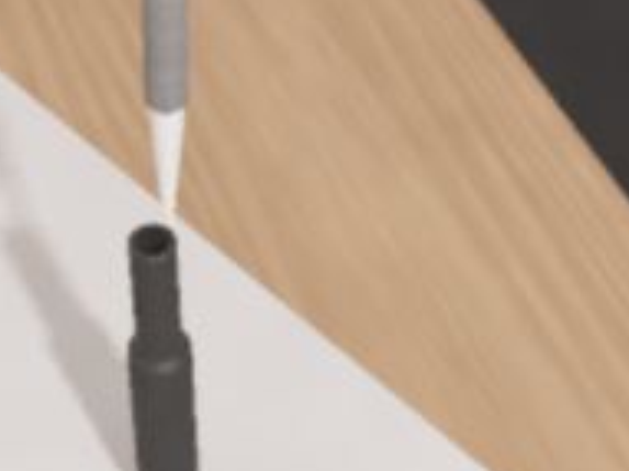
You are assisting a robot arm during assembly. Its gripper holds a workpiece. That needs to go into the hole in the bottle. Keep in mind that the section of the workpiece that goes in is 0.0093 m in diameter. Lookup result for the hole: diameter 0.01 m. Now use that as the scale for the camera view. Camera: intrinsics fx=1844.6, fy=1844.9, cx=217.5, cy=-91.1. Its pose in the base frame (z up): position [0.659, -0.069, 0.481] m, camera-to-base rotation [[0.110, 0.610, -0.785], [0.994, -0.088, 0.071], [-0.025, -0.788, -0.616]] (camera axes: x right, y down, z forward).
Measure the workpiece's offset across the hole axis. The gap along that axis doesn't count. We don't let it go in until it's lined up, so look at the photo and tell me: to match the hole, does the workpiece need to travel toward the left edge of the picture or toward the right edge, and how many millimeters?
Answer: Toward the left edge, 4.5 mm
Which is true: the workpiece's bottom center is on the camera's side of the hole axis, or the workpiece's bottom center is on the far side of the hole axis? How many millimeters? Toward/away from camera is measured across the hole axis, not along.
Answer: 0.8 mm to the far side
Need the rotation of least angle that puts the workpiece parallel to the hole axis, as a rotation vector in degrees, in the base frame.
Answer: [2, 5, 0]
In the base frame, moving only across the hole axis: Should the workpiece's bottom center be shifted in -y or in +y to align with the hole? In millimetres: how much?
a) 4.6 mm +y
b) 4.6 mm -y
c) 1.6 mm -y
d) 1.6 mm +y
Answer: b
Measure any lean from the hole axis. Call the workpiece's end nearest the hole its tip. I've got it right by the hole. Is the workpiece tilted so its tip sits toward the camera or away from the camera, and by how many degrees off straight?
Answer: Tip toward the camera, 6°
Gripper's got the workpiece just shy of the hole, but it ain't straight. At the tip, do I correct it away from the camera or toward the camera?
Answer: Away
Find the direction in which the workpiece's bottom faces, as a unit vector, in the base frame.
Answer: [0.10, -0.04, -0.99]
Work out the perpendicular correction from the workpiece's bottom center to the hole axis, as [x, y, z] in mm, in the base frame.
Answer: [0.6, -4.6, 0.0]
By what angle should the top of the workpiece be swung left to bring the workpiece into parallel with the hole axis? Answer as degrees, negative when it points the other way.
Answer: 2
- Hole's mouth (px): [151, 240]
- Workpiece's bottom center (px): [168, 223]
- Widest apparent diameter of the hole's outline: 38 px
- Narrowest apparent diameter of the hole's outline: 28 px
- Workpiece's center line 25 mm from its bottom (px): [167, 149]
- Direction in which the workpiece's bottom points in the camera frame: [0.00, 0.85, 0.53]
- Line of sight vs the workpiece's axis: 48°
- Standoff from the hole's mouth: 5.2 mm
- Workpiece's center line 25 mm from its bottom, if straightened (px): [164, 156]
